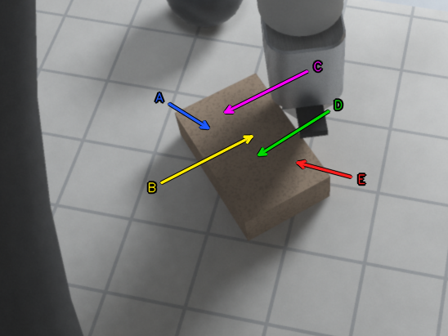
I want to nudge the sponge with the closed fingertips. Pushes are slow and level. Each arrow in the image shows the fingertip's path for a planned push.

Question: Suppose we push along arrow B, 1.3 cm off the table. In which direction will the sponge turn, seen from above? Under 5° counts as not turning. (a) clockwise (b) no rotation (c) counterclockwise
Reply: a
